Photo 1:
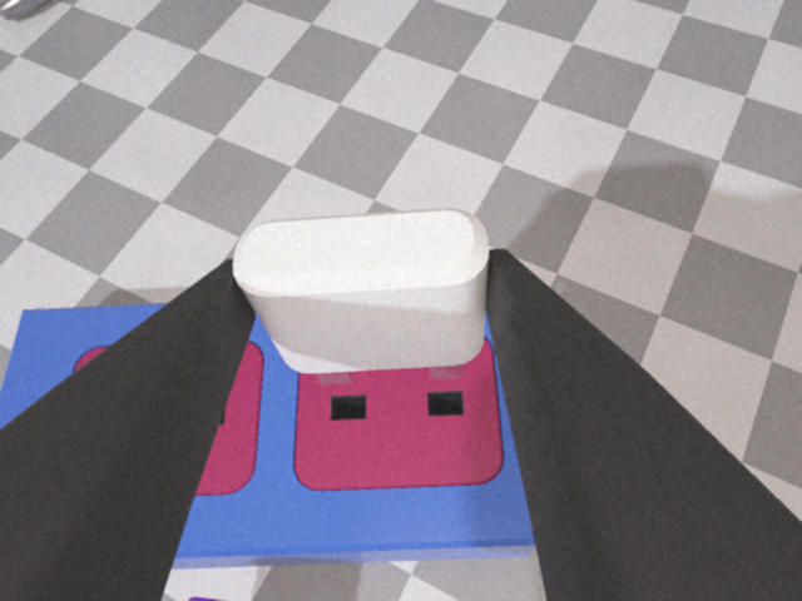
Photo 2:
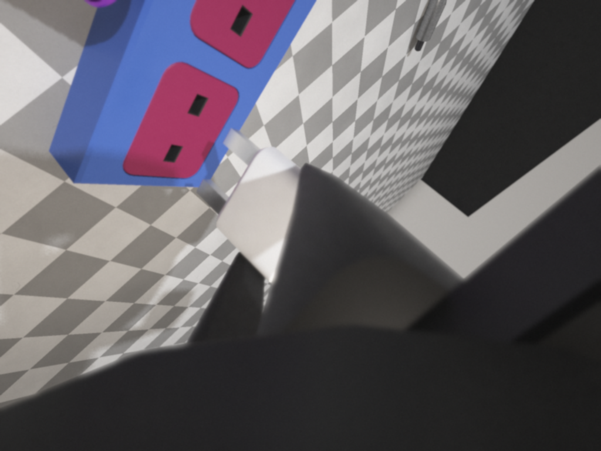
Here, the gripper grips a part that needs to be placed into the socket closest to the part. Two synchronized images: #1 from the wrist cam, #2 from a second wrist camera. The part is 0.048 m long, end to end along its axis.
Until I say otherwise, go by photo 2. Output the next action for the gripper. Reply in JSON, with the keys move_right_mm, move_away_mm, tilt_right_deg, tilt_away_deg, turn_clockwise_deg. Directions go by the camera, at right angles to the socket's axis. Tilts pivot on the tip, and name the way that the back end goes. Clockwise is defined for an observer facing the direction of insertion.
{"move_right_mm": 0.0, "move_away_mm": -0.1, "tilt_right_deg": -2, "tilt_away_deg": 0, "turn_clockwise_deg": 0}
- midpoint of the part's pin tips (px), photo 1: (391, 372)
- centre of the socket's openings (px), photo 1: (396, 405)
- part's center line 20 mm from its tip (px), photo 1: (380, 329)
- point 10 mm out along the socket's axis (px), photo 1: (394, 389)
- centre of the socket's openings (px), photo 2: (185, 130)
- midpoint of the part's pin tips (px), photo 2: (215, 161)
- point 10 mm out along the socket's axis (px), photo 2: (200, 146)
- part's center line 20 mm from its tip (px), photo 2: (251, 194)
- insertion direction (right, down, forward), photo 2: [-0.69, -0.67, 0.27]
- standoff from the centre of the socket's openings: 19 mm
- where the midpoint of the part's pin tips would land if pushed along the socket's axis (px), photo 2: (185, 130)
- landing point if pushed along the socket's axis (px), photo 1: (397, 404)
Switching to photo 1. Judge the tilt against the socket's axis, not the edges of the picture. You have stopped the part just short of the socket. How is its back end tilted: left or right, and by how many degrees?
Left, 2°
